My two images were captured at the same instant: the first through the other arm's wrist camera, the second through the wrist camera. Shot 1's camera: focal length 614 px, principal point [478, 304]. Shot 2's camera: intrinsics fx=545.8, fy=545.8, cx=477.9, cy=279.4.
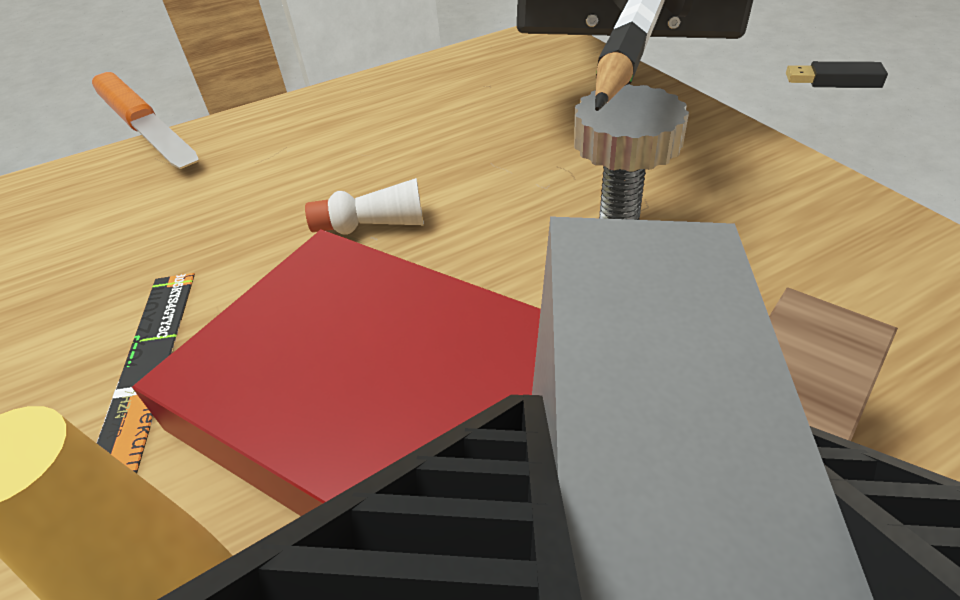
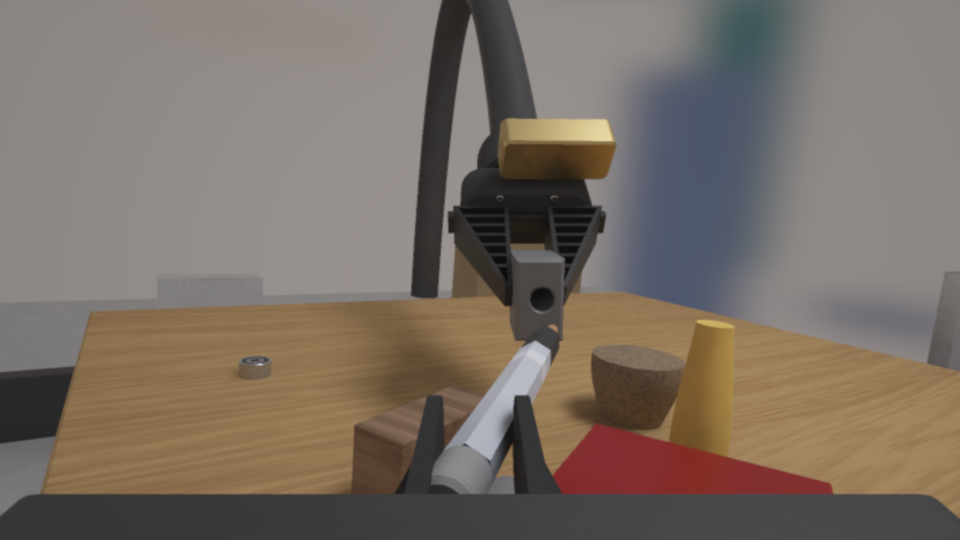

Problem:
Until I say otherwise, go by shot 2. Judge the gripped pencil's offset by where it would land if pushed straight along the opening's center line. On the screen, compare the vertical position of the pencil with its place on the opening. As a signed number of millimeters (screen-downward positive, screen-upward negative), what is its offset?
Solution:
-1.2 mm

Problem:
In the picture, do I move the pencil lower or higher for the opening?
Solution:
Move it lower in the picture.

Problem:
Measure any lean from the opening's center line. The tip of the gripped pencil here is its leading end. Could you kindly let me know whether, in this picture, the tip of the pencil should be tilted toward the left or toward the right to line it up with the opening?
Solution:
The tip should be tilted toward the left.

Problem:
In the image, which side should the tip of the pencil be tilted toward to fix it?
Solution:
Left

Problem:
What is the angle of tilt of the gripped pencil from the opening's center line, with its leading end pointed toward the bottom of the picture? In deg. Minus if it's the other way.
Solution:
-1
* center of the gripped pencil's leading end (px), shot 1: [597, 109]
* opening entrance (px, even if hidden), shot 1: [608, 315]
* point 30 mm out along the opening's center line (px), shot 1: [594, 202]
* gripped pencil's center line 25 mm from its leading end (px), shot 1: [617, 66]
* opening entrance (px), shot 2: [542, 299]
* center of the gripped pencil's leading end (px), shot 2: [555, 325]
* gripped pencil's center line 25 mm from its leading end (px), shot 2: [544, 342]
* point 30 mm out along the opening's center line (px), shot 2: [550, 311]
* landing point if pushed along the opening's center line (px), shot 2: [536, 297]
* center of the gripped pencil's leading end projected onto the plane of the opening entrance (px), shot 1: [626, 311]

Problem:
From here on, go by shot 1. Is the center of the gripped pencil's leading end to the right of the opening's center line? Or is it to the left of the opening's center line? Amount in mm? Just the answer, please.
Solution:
2.9 mm right

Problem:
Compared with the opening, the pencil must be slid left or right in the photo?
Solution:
Left
